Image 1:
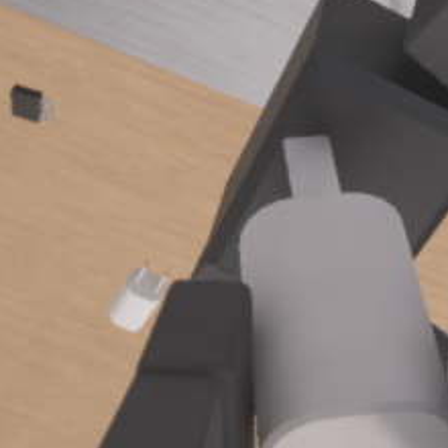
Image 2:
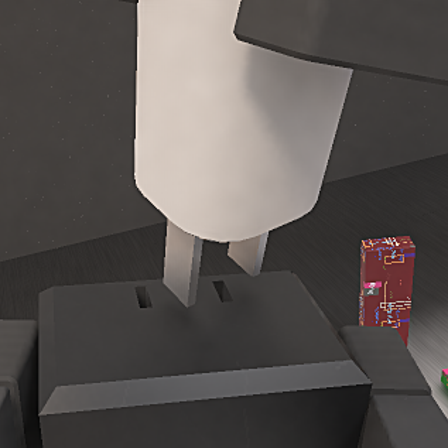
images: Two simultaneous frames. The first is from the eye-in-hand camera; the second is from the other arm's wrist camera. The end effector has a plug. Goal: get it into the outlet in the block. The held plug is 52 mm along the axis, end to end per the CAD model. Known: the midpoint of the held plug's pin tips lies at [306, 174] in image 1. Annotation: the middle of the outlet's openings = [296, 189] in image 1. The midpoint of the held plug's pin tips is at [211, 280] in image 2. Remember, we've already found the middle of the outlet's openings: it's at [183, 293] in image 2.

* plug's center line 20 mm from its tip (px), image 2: [227, 171]

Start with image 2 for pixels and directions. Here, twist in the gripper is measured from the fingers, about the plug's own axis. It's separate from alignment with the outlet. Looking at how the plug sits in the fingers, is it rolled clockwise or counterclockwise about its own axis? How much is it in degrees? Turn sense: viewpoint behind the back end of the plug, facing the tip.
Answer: 0°
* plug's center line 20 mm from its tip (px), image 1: [323, 269]
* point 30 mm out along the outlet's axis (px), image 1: [267, 319]

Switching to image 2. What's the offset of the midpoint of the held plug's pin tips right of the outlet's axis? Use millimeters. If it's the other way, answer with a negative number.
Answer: 4
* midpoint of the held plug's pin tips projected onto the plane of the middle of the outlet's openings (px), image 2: [211, 291]

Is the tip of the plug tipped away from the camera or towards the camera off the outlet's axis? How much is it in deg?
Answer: 14° away

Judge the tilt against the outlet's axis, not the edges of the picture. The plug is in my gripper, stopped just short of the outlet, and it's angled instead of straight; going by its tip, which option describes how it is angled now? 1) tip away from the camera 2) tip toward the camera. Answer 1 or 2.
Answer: 1
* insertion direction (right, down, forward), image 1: [0.11, -0.63, 0.77]

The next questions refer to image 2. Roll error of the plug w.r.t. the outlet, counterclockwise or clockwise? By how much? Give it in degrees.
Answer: 26° counterclockwise

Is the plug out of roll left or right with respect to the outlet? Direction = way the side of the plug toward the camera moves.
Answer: right

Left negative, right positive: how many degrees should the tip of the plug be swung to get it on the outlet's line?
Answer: 3°
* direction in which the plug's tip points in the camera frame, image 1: [-0.12, -0.71, 0.69]
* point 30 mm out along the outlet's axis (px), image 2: [189, 96]
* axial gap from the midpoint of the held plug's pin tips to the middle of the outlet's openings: 2 mm
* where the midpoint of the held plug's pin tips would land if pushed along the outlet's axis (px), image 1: [307, 167]

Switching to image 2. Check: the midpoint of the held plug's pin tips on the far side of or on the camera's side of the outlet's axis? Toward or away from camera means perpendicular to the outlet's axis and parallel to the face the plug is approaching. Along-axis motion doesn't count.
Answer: far side

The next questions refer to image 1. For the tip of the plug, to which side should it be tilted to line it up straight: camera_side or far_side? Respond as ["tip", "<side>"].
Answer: ["tip", "far_side"]

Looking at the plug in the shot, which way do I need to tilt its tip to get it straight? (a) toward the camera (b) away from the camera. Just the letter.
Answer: b

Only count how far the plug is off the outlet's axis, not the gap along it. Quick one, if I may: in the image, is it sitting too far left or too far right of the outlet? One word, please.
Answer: right

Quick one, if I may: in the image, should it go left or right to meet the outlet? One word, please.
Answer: left
